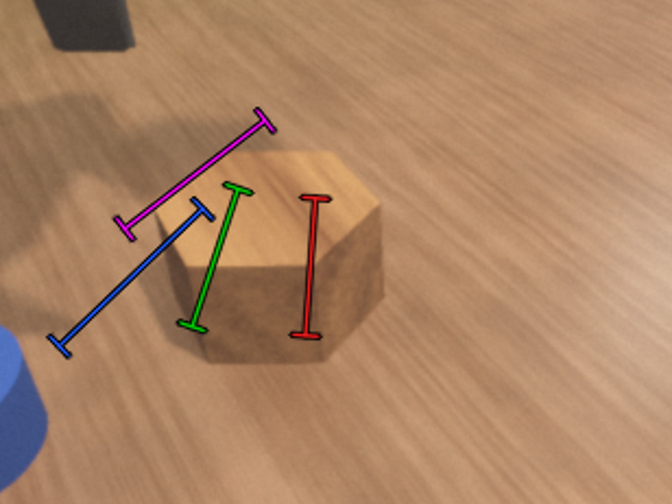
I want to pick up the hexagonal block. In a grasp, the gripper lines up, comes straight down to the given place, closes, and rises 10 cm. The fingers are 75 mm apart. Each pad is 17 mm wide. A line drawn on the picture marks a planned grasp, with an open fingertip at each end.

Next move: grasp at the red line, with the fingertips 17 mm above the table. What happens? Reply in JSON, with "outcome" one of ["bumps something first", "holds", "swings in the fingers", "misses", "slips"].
{"outcome": "holds"}
